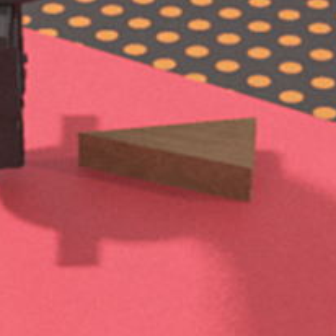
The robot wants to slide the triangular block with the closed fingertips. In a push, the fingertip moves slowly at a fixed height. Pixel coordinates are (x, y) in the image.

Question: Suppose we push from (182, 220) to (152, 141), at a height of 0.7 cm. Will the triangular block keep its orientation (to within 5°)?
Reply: No
